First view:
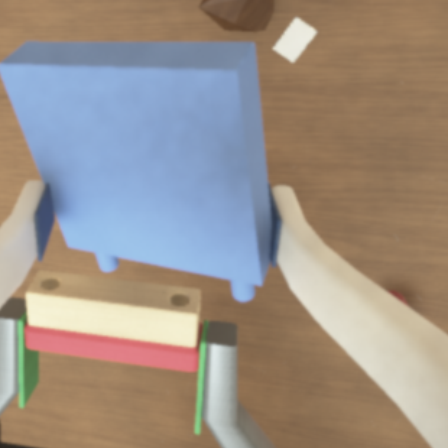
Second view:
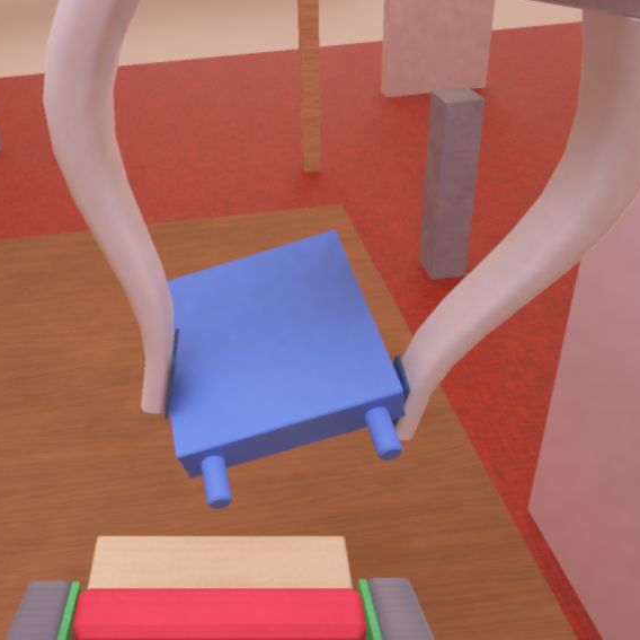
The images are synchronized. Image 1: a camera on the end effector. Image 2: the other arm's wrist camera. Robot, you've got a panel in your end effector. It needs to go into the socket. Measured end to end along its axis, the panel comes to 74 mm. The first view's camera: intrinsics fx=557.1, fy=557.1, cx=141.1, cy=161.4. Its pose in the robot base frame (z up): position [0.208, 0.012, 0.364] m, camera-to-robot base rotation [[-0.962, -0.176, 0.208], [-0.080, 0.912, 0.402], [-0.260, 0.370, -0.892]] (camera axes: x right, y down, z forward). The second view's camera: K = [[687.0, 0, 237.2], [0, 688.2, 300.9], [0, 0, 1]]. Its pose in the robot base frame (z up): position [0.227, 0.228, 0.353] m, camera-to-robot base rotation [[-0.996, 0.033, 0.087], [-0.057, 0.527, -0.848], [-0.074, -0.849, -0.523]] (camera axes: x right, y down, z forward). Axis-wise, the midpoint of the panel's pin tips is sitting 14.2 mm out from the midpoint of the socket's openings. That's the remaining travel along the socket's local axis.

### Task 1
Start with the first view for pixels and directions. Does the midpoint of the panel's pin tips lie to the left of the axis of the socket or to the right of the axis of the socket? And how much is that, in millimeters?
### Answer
Right, 18.4 mm

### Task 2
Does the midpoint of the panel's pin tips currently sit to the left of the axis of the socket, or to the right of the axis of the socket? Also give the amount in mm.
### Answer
Right, 18.4 mm

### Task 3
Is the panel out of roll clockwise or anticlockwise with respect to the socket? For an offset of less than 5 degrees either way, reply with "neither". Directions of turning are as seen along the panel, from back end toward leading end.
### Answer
Clockwise

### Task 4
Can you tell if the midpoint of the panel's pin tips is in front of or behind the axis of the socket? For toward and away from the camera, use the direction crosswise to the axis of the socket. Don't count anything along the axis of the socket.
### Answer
In front

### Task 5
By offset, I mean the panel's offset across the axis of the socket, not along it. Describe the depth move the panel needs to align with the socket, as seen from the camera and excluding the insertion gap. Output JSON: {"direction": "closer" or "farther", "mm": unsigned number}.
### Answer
{"direction": "farther", "mm": 12.1}

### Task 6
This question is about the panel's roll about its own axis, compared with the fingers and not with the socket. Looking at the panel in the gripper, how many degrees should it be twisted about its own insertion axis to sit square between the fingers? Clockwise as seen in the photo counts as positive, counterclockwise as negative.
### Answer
-22.8°

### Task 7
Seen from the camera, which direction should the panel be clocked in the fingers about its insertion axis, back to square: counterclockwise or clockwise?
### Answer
counterclockwise

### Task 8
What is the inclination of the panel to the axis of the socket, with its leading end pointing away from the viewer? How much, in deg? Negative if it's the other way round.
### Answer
10.8

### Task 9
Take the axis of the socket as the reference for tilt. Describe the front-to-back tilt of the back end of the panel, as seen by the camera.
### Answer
Leaning toward the camera

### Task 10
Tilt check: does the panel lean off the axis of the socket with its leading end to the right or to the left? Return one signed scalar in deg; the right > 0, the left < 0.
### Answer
12.1

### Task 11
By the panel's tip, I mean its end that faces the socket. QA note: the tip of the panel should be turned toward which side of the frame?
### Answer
Left
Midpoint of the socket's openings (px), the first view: [113, 290]
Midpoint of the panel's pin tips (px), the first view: [173, 278]
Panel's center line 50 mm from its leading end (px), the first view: [138, 141]
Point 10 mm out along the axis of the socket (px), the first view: [113, 265]
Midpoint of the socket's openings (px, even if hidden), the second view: [221, 552]
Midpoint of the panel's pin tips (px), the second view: [305, 479]
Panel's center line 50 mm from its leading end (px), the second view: [262, 326]
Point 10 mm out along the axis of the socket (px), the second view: [221, 517]
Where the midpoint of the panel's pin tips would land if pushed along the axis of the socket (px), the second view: [310, 528]
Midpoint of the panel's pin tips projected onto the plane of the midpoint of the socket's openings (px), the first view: [171, 316]
